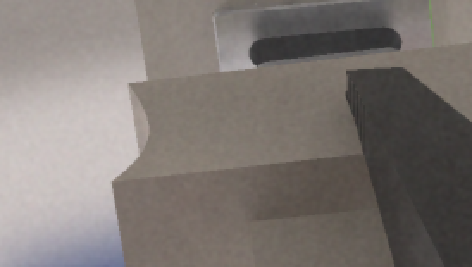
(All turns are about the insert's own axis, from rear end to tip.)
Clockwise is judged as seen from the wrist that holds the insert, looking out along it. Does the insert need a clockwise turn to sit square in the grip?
yes
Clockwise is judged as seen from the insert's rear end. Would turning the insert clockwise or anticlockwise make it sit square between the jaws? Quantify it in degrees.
clockwise, 4.1°
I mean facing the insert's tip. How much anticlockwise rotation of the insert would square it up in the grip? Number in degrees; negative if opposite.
+4.1
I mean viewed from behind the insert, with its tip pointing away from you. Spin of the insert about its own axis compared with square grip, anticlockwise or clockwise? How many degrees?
anticlockwise, 4.1°
